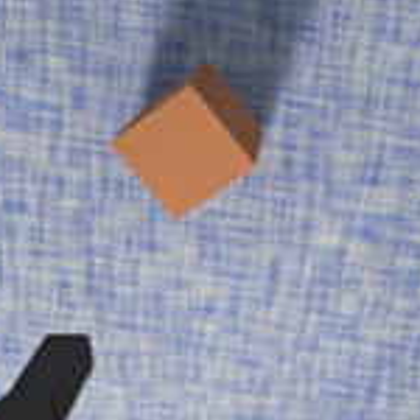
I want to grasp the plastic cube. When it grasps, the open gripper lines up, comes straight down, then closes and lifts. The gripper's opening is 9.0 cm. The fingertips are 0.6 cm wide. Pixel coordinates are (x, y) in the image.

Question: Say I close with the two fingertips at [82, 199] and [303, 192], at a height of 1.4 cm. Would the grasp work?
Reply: No
